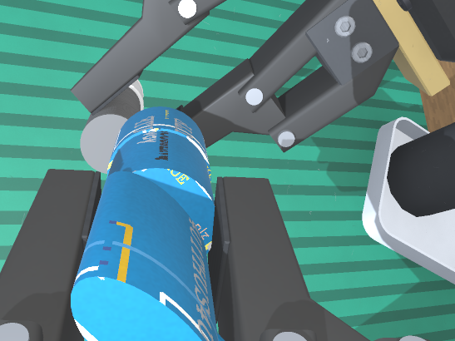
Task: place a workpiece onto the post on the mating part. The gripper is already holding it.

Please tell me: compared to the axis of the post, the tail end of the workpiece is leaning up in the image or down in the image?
Down
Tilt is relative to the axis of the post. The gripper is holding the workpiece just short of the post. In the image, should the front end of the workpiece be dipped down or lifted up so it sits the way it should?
down
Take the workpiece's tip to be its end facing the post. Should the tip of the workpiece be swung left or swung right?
It should be swung left.
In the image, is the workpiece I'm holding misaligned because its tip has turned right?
Yes
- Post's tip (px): [111, 144]
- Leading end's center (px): [160, 150]
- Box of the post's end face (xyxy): [80, 114, 141, 174]
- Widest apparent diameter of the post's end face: 62 px
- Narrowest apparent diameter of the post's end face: 59 px
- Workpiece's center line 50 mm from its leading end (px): [156, 238]
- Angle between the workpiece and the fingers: 15°
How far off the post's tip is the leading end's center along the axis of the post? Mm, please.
Unclear from nearly end-on: about 0 to 12 mm. A look from the side would help.
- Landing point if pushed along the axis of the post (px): [159, 145]
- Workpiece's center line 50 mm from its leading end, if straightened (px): [172, 224]
